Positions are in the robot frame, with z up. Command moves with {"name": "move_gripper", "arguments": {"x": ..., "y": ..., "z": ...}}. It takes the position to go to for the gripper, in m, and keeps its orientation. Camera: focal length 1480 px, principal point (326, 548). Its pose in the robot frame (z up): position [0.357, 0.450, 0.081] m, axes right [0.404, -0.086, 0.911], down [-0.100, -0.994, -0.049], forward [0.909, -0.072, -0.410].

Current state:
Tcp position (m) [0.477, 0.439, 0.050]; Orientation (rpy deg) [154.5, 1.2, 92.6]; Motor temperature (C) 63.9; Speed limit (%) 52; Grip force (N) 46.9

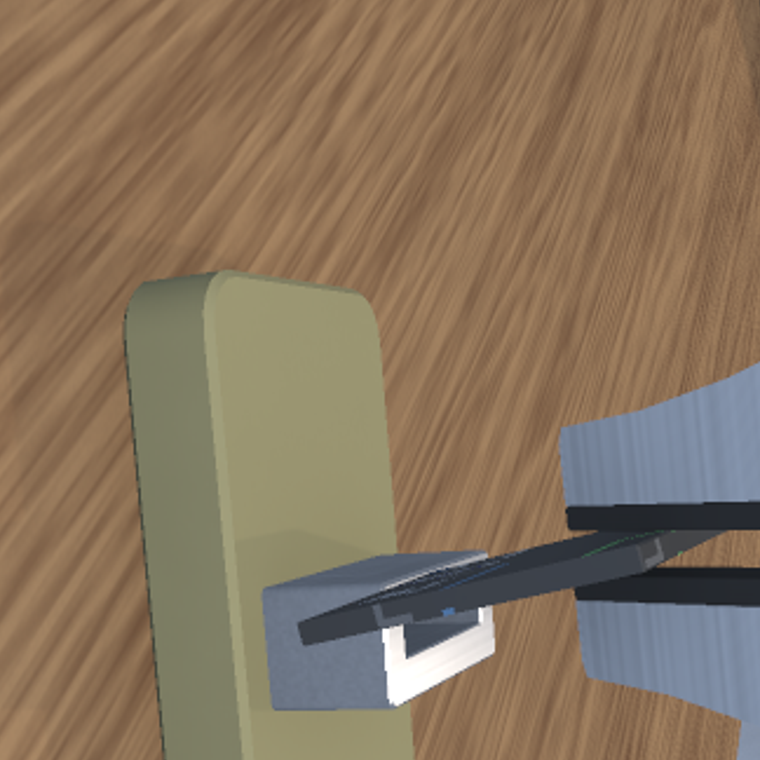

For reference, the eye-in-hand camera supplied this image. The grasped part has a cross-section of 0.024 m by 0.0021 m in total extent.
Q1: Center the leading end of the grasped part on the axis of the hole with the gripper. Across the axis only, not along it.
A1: {"name": "move_gripper", "arguments": {"x": 0.508, "y": 0.433, "z": 0.050}}
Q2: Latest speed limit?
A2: 52%
